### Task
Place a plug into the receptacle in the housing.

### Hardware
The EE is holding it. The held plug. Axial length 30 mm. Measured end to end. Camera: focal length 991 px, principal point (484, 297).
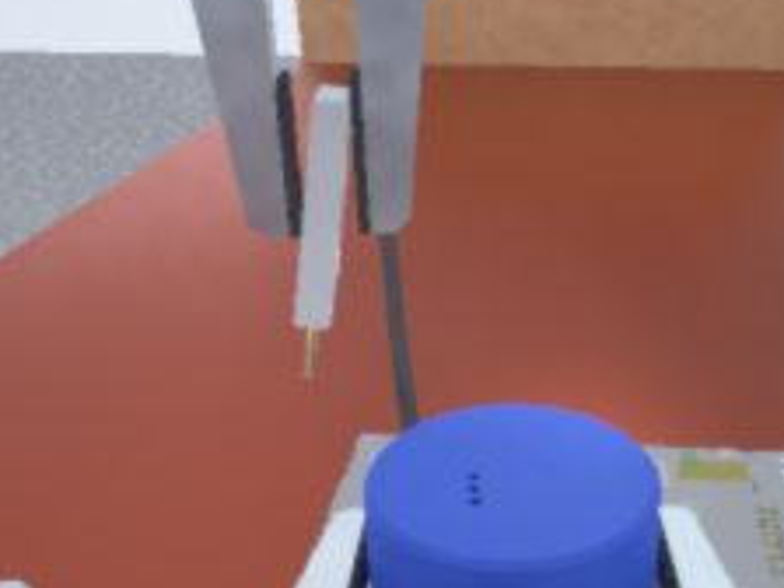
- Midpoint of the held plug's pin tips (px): (310, 365)
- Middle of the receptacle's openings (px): (474, 488)
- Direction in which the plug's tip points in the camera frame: [-0.14, 0.93, 0.35]
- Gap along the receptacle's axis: 17.4 mm
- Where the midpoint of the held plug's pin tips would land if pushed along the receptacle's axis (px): (323, 502)
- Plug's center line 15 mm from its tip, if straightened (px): (297, 234)

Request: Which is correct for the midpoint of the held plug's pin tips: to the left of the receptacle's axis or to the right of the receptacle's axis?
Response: Left

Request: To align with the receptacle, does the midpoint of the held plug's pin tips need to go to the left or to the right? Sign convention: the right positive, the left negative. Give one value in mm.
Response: 17.5

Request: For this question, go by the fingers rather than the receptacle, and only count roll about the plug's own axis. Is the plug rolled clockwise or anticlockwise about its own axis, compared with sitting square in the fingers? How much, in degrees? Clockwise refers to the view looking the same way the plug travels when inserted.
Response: Hard to tell from this view: probably between 24.0 degrees clockwise and 4.0 degrees anticlockwise. I'd look again from closer, or from another side.

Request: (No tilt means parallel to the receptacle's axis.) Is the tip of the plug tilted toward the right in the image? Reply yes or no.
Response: no

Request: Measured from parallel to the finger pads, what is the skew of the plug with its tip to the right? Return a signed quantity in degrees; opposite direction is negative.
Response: -9.6

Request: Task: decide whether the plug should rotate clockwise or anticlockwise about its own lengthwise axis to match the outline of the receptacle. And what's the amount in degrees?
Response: Unclear from this view: probably between 15.0 degrees clockwise and 13.0 degrees anticlockwise. A closer look or another angle would help.
